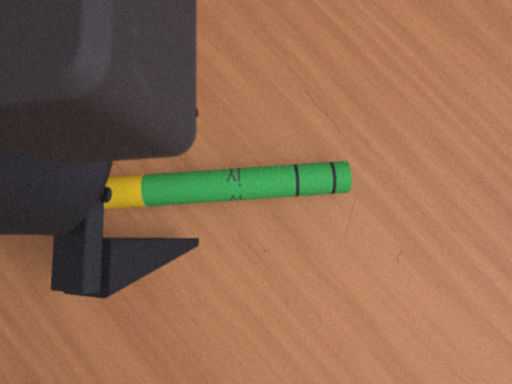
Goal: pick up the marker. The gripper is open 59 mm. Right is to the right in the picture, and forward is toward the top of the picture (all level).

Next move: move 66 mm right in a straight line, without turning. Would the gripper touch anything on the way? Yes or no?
No
